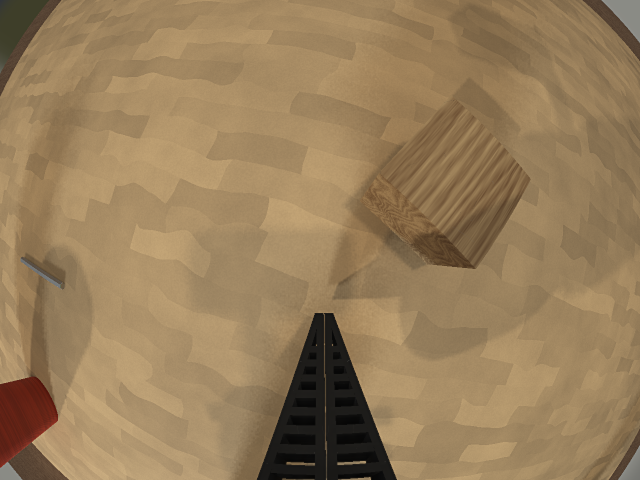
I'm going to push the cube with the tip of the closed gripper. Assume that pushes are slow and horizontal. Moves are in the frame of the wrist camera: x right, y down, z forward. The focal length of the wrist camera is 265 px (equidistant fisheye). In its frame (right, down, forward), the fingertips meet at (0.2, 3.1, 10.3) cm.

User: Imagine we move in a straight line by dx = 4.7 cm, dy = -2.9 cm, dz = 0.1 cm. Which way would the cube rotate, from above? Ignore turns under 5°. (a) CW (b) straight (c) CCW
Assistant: c

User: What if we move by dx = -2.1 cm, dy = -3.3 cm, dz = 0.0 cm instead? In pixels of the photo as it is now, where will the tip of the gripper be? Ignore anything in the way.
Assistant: (269, 234)

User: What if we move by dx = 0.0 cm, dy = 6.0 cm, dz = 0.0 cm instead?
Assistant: (323, 432)

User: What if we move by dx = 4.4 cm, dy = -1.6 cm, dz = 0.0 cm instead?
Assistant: (430, 276)

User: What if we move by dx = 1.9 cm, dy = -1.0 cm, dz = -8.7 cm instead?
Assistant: (519, 447)
